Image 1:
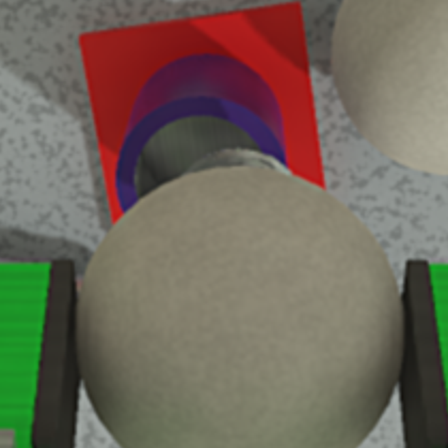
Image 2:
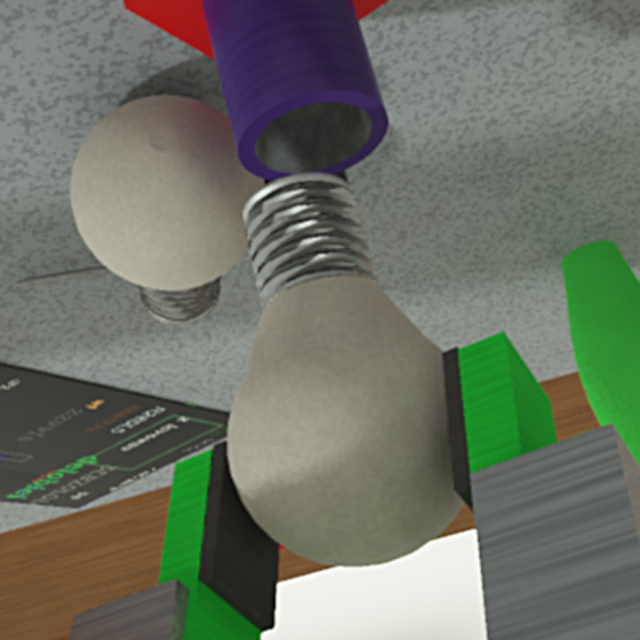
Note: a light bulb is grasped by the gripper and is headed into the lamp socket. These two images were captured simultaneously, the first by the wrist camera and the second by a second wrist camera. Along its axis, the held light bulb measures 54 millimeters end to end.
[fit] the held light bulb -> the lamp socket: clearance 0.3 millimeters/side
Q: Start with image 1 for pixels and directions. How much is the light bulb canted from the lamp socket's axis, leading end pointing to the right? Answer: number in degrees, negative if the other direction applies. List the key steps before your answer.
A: Leading end at (236, 209)
50 mm back along its center line: (240, 387)
If it were straight, that would be at (235, 374)
The difference has a component of 6.0 px to the right
At about 10.75 px/mm, that's 6.0 / 10.75 = 0.6 mm
Its tail end leans asin(0.6 / 50) = 1° that way, so its leading end points to the left
Answer: -1
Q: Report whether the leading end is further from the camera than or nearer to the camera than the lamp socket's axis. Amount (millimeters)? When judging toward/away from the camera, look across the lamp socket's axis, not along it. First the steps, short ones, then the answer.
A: Image 1: leading end at (236, 209), lamp socket at (201, 181)
Image 2: leading end at (297, 202), lamp socket at (313, 139)
Let g be the gap along the axis, d the offset away from image 1's camera, and s the offset to the right in image 1
s ≈ 4.7 mm
In image 1 it looks 3.2 mm out along the axis: 0.29 g + 0.96 d - 0.04 s = 3.2
In image 2 it looks 8.1 mm out along the axis: 0.84 g - 0.51 d + 0.17 s = 8.1
Solving: g = 9.2 mm, d = 0.8 mm
Answer: 0.8 mm further
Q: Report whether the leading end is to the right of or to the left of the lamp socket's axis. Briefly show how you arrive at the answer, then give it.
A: Leading end at (236, 209), lamp socket at (201, 181)
Gap along the axis ≈ 9.2 mm
Pushed straight in, it lands at (237, 188)
Its miss has a component of 35.7 px to the right
Scale that way ≈ 7.61 px/mm
Offset = 35.7 / 7.61 = 4.7 mm
Answer: right
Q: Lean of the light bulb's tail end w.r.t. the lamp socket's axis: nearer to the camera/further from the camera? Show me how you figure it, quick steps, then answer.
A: If it were straight, the light bulb would be seen about 18° from end-on
It's seen about 19° from end-on
Its tail end leans 19 - 18 = 1° further from the camera, so its leading end points nearer to the camera
Answer: further
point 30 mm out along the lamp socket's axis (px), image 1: (194, 258)
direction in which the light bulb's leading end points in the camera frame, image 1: [0.00, -0.35, 0.94]
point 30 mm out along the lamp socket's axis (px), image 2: (363, 320)
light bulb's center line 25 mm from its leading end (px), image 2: (334, 357)
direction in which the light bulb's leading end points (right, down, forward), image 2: [-0.22, -0.90, 0.37]
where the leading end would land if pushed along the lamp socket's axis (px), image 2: (283, 150)
